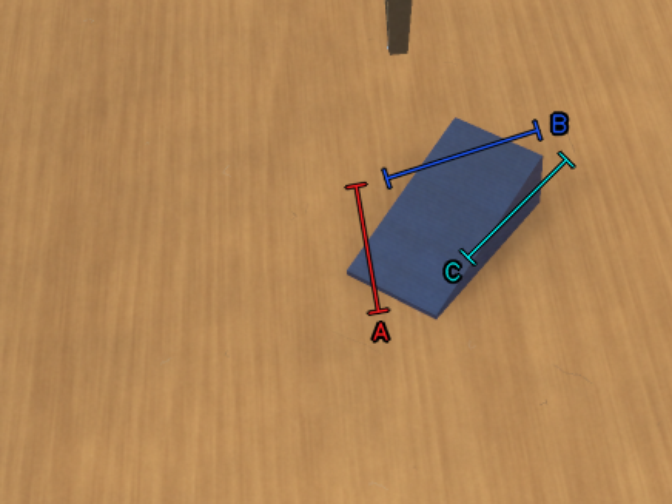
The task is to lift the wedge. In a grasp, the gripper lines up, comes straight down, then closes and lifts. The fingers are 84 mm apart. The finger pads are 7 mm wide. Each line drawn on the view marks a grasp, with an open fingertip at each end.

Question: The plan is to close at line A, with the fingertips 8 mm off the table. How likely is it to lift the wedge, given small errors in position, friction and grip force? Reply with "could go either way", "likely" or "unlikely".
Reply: unlikely
